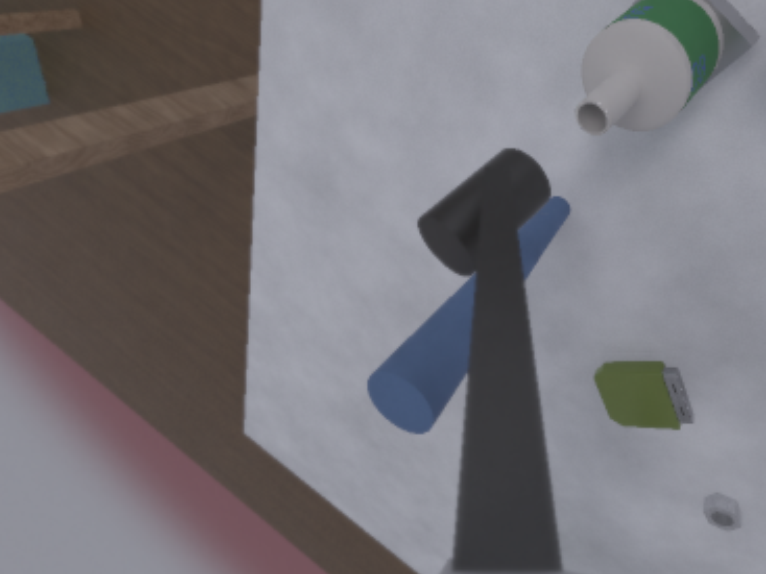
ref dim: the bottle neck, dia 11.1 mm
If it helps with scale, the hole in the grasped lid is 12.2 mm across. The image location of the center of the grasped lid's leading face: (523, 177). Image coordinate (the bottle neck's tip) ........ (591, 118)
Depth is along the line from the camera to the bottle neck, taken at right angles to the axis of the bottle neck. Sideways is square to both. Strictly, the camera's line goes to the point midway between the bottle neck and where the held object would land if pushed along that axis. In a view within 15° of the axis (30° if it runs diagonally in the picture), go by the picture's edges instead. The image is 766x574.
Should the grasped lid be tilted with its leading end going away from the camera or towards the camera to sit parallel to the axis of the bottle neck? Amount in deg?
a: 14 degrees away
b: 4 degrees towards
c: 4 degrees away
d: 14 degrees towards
c
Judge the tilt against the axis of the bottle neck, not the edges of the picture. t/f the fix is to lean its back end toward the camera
true
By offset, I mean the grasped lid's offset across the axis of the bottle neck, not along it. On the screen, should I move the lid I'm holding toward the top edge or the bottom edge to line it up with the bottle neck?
bottom
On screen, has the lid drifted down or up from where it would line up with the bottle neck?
Up
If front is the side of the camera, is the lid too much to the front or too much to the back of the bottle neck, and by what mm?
Too much to the front, 2.5 mm.
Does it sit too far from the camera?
No.
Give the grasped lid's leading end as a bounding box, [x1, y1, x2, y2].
[497, 147, 551, 205]
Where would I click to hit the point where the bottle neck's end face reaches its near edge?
(603, 107)
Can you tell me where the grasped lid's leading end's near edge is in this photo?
(538, 162)
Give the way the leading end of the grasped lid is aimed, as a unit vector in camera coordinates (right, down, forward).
[0.65, -0.61, 0.46]
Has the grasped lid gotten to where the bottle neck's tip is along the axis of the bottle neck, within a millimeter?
No
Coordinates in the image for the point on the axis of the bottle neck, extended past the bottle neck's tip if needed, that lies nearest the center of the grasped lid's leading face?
(522, 185)
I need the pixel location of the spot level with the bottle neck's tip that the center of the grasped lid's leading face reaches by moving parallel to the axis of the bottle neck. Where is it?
(594, 110)
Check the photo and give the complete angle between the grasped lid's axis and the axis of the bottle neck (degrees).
4 degrees
